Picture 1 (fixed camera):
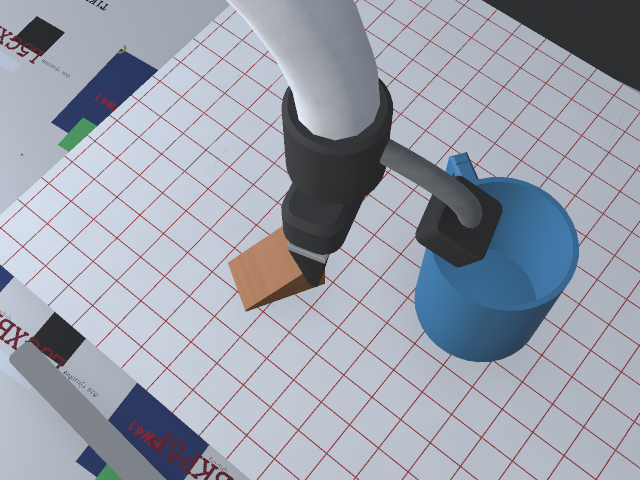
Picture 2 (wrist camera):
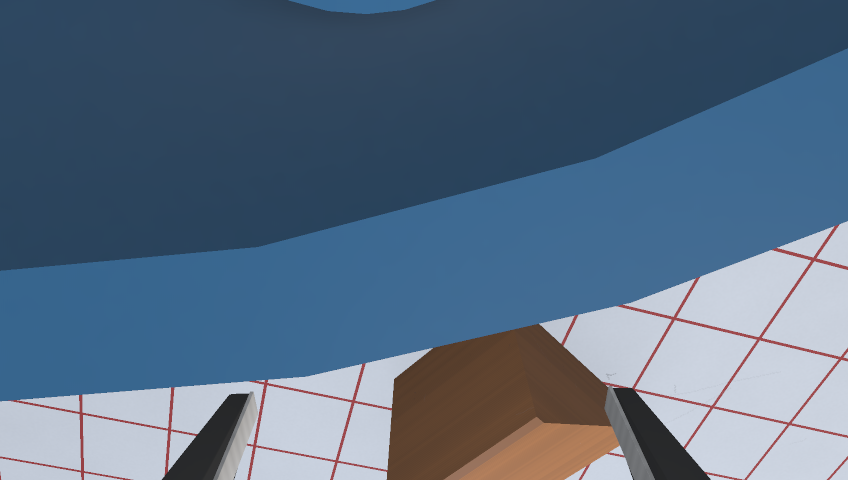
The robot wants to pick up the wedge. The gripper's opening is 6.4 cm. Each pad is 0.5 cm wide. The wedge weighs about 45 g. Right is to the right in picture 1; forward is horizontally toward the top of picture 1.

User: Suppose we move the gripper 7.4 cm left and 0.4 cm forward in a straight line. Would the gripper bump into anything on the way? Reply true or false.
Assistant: false
